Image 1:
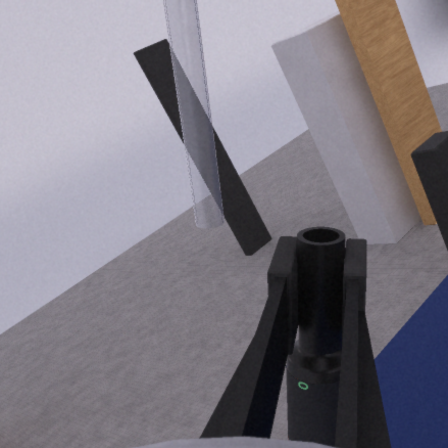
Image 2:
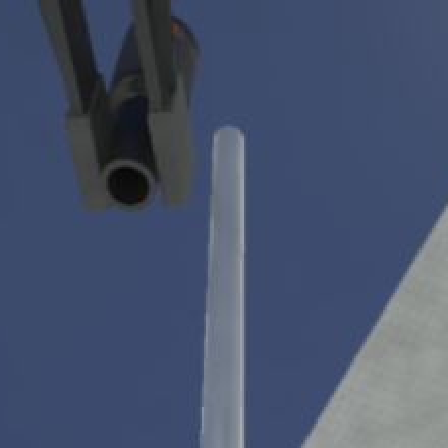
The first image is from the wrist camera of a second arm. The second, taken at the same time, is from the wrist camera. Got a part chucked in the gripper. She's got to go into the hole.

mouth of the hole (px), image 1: [321, 235]
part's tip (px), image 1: [210, 223]
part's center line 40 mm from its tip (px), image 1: [184, 29]
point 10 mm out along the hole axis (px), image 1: [321, 196]
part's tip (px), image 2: [229, 140]
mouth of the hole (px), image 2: [127, 185]
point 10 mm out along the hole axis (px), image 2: [122, 209]
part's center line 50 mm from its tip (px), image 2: [225, 273]
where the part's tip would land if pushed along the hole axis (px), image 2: [231, 125]
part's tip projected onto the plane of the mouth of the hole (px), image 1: [212, 251]
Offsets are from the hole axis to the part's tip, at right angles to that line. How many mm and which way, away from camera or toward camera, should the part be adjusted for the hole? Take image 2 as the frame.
19 mm away from the camera.
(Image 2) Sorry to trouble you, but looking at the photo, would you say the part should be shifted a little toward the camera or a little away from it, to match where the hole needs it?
away
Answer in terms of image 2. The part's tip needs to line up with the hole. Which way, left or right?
left
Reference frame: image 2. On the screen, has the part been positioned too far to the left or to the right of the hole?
It has been positioned too far to the right.
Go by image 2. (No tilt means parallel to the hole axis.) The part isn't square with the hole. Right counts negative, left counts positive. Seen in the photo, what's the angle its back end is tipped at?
-3°
